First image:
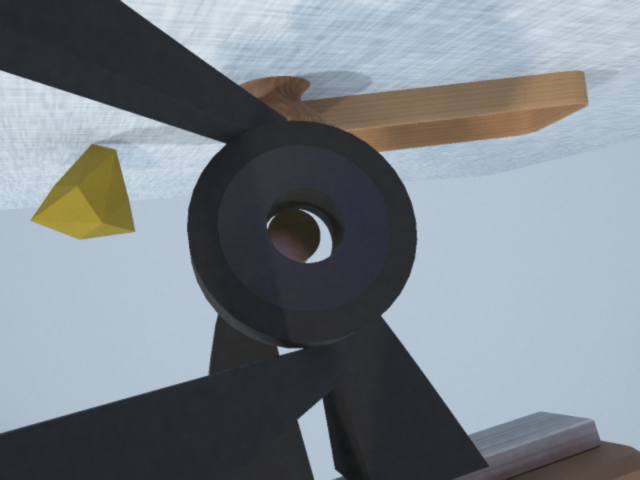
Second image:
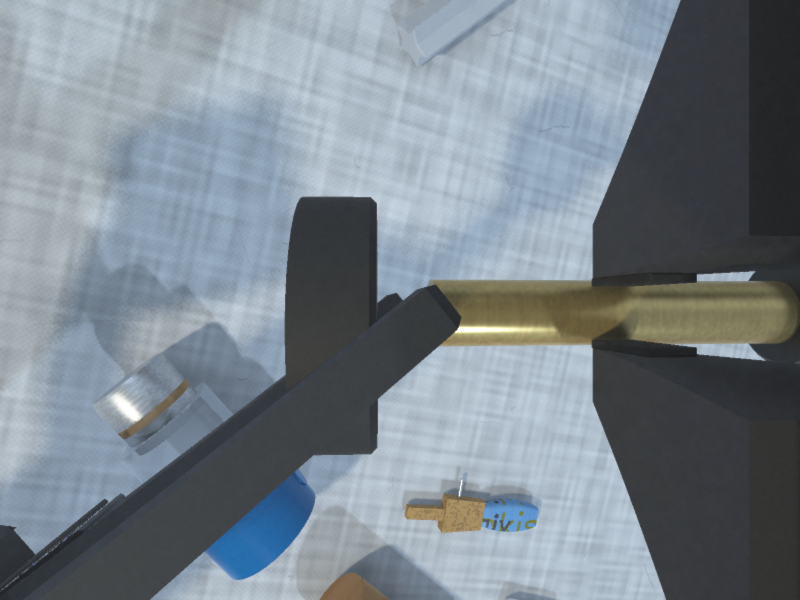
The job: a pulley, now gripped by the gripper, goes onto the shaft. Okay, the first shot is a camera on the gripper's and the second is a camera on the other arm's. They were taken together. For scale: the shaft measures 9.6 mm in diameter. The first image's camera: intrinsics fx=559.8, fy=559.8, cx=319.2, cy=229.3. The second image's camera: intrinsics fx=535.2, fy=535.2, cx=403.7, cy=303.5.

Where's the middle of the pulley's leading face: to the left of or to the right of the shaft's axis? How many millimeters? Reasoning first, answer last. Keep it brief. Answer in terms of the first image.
Leading end at (297, 242), shaft at (294, 234)
Gap along the axis ≈ 7.7 mm
Pushed straight on, it lands at (289, 252)
Its miss has a component of 4.2 px to the left
Scale that way ≈ 5.66 px/mm
Offset = 4.2 / 5.66 = 0.7 mm
Answer: left, 0.7 mm
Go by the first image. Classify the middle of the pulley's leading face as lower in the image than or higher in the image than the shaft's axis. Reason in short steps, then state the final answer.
Leading end at (297, 242), shaft at (294, 234)
Gap along the axis ≈ 7.7 mm
Pushed straight on, it lands at (289, 252)
Its miss has a component of 17.5 px toward the bottom of the picture
Scale that way ≈ 5.58 px/mm
Offset = 17.5 / 5.58 = 3.1 mm
Answer: lower
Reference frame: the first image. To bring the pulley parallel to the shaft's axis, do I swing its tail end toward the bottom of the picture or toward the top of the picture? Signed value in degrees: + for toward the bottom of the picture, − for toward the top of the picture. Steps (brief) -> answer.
Leading end at (297, 242)
10 mm back along its center line: (306, 223)
If it were straight, that would be at (308, 227)
The difference has a component of 4.4 px toward the top of the picture
At about 6.71 px/mm, that's 4.4 / 6.71 = 0.7 mm
Its tail end leans asin(0.7 / 10) = 4° that way, so its leading end points toward the bottom of the picture
Answer: +4
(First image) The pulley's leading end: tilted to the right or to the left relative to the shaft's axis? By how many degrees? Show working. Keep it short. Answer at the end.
Leading end at (297, 242)
10 mm back along its center line: (306, 223)
If it were straight, that would be at (308, 227)
The difference has a component of 1.3 px to the left
At about 6.83 px/mm, that's 1.3 / 6.83 = 0.2 mm
Its tail end leans asin(0.2 / 10) = 1° that way, so its leading end points to the right
Answer: right, 1°
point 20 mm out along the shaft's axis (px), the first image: (316, 202)
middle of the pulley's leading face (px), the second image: (377, 324)
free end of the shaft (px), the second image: (430, 312)
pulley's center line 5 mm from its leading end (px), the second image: (340, 324)
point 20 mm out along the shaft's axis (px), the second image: (286, 313)
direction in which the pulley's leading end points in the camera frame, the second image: [1.00, 0.00, 0.05]
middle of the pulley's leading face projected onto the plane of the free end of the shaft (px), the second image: (433, 324)
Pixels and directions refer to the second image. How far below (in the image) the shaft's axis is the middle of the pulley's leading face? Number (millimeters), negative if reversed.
+1.6
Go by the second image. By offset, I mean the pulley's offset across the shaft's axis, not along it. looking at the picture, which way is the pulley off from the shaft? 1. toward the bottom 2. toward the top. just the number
1
